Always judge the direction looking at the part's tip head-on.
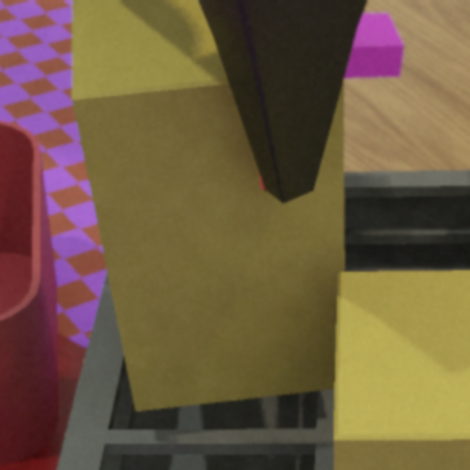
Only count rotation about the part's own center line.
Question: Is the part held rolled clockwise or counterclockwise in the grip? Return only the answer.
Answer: Counterclockwise
